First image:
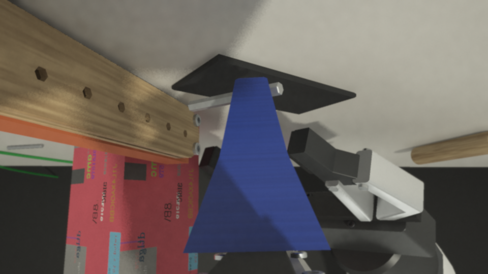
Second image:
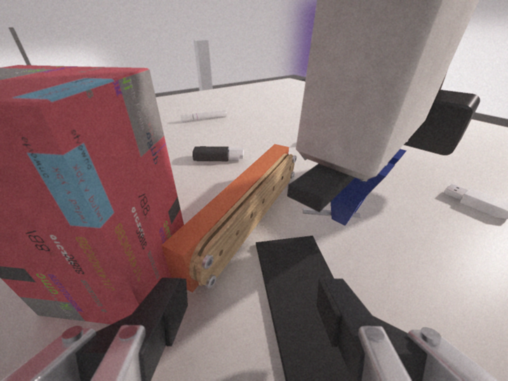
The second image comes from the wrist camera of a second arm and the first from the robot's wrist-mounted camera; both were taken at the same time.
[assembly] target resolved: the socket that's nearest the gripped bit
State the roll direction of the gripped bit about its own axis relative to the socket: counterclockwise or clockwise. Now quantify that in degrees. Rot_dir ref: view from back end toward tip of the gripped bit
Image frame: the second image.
Can't tell exactly from this view: somewhere between 28° clockwise and 4° counterclockwise. A closer look or another angle would help.
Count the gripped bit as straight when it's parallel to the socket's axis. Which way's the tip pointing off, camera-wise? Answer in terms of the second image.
Toward the camera.
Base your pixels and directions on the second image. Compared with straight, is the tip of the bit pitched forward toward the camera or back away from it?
The tip is pitched forward toward the camera.
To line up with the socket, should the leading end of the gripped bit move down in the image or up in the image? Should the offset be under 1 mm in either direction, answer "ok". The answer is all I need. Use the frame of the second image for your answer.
down
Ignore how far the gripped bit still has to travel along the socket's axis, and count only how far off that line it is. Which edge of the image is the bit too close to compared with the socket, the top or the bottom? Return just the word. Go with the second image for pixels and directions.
top
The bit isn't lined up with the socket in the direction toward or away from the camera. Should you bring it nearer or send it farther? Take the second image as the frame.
Farther
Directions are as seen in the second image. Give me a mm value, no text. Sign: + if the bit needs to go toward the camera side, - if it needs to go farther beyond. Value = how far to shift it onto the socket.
-1.7
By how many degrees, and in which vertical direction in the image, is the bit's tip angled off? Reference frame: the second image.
13° down
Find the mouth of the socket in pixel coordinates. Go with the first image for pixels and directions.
(121, 107)
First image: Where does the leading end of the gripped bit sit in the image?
(191, 106)
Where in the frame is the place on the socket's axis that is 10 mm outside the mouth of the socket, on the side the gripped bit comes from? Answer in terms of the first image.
(146, 104)
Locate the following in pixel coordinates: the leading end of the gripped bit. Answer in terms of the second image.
(302, 210)
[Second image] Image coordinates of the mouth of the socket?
(263, 201)
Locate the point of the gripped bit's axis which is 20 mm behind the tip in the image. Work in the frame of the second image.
(336, 213)
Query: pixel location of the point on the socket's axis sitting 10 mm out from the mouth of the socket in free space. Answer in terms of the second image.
(277, 205)
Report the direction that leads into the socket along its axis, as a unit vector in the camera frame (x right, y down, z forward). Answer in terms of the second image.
[-0.88, -0.27, 0.38]
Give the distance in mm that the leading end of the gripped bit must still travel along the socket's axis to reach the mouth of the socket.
26.9 mm
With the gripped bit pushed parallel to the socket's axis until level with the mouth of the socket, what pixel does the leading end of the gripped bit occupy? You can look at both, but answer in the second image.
(263, 198)
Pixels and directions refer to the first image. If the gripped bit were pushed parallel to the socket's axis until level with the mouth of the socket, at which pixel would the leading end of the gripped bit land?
(121, 113)
